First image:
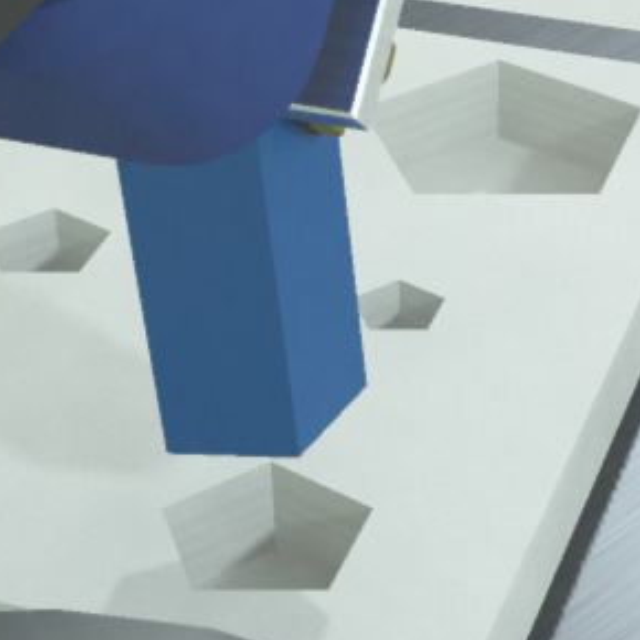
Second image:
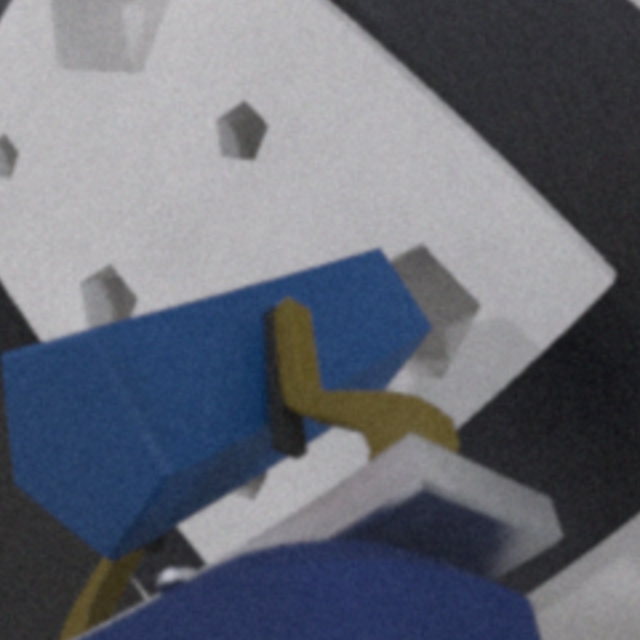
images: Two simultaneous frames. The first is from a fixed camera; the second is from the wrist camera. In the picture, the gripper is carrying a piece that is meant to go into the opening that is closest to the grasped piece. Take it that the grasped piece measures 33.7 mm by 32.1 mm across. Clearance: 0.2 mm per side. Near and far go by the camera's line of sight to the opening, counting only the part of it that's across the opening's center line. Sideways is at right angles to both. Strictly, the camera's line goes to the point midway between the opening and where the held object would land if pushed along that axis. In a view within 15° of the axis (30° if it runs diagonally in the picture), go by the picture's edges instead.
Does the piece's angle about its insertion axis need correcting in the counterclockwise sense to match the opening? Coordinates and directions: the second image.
Yes.
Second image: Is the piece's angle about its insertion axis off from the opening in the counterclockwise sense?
No.
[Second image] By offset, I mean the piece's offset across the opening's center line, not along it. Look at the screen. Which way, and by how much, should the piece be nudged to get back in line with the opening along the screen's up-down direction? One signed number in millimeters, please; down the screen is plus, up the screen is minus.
+3.9 mm
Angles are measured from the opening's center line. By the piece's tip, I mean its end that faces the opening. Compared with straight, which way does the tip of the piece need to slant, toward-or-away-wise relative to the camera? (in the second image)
Away from the camera
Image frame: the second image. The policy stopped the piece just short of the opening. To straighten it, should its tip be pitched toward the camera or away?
Its tip should be pitched away from the camera.
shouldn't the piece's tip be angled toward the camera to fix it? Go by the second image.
no
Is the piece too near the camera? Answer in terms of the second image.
No
